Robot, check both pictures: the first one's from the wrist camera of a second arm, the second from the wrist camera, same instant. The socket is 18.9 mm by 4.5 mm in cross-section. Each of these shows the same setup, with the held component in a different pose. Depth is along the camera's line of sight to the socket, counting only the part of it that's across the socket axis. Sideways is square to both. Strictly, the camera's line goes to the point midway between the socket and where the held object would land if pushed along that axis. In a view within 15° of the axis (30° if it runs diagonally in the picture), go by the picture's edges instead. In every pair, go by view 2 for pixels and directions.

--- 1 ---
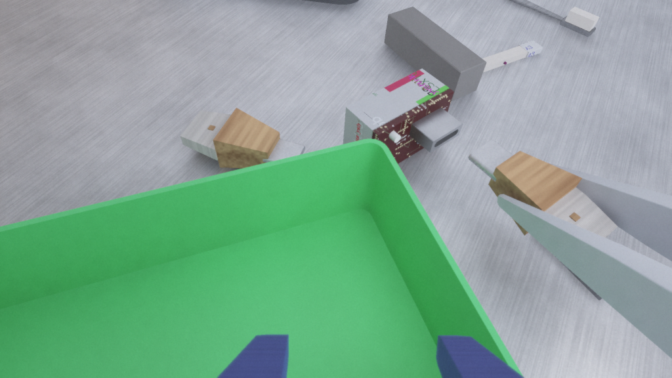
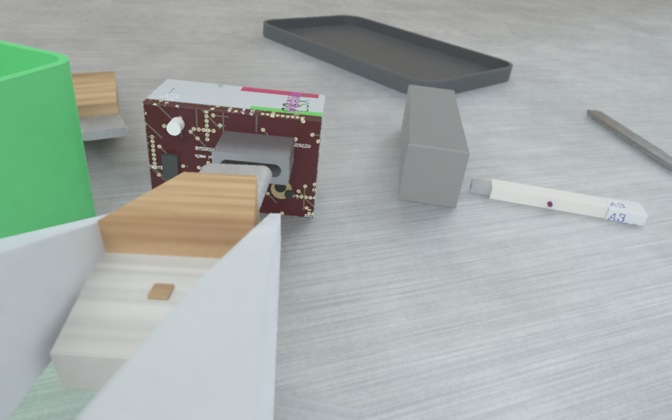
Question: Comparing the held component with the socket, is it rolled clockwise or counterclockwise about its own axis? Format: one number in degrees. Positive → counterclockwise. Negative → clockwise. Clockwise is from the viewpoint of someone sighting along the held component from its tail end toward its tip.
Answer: 4

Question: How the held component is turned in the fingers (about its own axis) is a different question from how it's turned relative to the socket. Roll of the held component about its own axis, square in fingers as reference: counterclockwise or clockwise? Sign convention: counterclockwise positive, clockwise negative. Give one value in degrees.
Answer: 0
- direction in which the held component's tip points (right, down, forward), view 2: [0.06, -0.51, 0.86]
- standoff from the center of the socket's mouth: 20.5 mm

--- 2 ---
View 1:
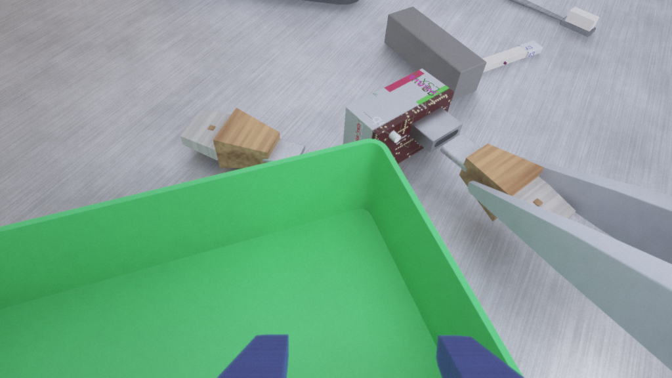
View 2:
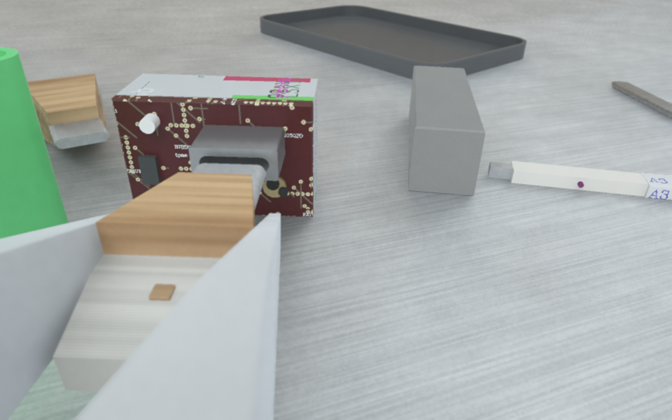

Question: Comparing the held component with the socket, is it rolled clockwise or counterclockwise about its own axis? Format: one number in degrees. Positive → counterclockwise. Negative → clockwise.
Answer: 0

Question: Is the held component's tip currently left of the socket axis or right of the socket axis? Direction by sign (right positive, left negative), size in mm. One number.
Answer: 0.0

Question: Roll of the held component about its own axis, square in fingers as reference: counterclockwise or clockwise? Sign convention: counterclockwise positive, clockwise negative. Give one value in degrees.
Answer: 0
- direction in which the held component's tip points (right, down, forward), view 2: [0.03, -0.51, 0.86]
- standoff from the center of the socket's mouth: 3.8 mm
